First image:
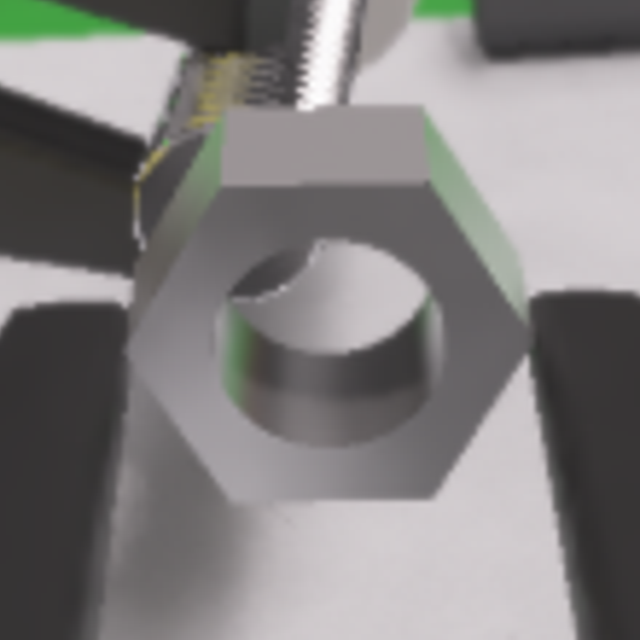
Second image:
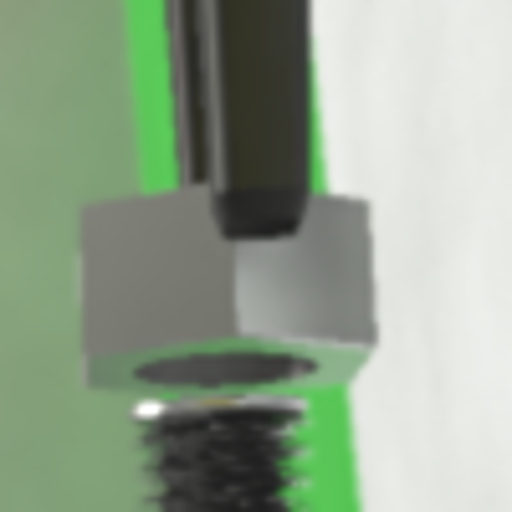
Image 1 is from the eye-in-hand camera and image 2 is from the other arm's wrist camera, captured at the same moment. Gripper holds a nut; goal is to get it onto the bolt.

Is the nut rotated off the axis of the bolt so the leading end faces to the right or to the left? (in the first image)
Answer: Left

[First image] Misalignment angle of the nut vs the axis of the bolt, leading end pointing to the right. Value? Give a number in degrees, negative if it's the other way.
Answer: -5

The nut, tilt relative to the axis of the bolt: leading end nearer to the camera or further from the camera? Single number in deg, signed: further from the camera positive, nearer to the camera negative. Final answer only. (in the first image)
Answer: -1

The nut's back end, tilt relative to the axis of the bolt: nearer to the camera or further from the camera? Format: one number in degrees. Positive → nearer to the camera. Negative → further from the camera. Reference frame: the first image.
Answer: -1
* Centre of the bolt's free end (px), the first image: x=228, y=217
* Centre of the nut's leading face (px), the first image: x=327, y=256
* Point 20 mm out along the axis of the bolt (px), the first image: x=183, y=384
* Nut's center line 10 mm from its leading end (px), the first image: x=329, y=344
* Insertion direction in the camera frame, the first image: [0.09, -0.27, 0.96]
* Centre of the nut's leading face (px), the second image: x=225, y=370
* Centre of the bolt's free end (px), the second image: x=217, y=402
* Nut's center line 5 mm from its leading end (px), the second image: x=222, y=298
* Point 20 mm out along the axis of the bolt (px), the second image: x=197, y=99
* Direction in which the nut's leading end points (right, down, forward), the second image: [0.03, 0.97, -0.24]
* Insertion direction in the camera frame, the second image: [0.06, 0.99, -0.16]
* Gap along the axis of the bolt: 3 mm
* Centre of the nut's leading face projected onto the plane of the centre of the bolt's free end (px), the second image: x=228, y=409
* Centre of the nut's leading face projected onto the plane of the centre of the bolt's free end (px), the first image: x=330, y=236

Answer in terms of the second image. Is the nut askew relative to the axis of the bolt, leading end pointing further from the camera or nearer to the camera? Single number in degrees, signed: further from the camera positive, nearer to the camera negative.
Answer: -5

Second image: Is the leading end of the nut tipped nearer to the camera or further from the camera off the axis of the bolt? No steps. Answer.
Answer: Nearer
